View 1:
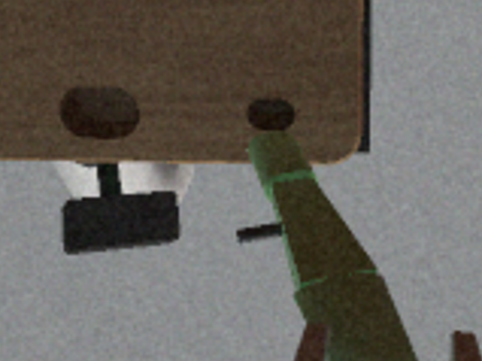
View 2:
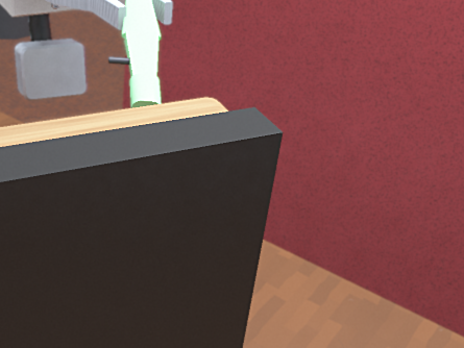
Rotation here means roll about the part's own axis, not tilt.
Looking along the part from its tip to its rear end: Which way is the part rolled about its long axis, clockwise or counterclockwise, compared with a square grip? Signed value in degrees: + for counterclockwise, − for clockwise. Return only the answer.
3
